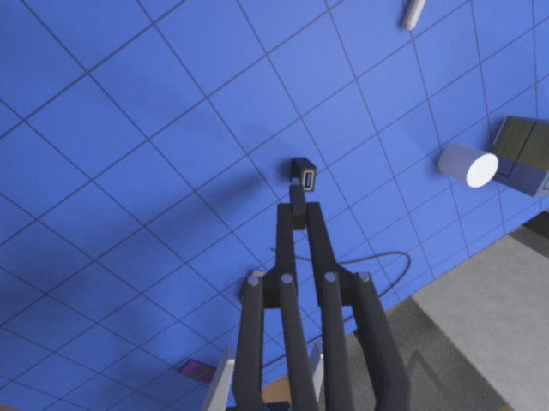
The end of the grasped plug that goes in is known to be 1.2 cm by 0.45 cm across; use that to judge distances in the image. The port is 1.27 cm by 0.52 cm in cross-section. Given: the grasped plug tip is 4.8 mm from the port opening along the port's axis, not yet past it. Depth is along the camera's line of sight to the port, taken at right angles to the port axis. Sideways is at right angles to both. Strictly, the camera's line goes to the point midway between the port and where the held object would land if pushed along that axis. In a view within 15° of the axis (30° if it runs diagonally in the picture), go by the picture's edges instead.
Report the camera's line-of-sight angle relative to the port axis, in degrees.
31°
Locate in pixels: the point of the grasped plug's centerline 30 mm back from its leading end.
(298, 212)
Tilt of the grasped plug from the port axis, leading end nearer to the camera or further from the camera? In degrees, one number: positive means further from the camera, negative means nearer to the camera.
0
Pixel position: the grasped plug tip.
(295, 184)
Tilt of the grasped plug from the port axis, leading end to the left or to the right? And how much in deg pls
right, 17°
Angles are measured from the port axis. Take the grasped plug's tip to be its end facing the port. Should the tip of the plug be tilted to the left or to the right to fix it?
The tip should be tilted to the left.
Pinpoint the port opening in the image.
(307, 180)
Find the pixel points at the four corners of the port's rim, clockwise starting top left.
(305, 172), (312, 172), (310, 188), (303, 188)
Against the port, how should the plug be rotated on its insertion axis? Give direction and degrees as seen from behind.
Clockwise 7°
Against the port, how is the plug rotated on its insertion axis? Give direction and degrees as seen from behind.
Anticlockwise 7°
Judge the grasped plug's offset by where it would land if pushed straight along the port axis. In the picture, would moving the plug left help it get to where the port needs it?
No
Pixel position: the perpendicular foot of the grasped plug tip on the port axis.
(310, 182)
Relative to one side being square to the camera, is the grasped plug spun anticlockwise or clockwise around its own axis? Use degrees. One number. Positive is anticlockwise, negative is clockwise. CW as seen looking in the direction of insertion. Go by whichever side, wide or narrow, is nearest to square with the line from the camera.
-5
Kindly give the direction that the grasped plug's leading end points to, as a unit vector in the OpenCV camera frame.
[-0.01, -0.63, 0.77]
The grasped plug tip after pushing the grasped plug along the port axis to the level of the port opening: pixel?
(292, 182)
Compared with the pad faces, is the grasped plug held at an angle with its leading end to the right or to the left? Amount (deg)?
0°
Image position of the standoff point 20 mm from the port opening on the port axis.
(318, 191)
